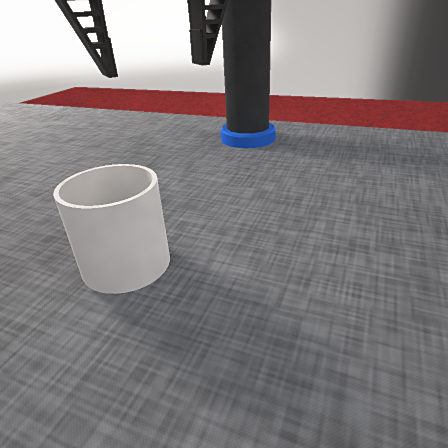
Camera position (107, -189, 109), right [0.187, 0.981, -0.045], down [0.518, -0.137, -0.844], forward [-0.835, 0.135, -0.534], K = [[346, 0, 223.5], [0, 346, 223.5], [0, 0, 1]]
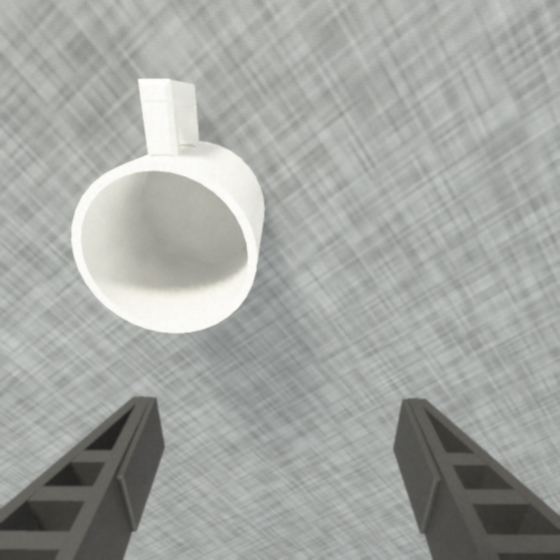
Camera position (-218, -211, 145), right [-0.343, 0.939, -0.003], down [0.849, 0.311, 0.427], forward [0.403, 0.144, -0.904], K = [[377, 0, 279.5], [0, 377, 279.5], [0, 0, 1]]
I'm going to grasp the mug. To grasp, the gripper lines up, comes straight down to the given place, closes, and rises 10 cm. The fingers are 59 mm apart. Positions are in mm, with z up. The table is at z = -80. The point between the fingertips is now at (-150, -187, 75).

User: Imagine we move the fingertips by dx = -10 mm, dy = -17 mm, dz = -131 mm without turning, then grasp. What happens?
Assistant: It's held firmly, and lifts cleanly.
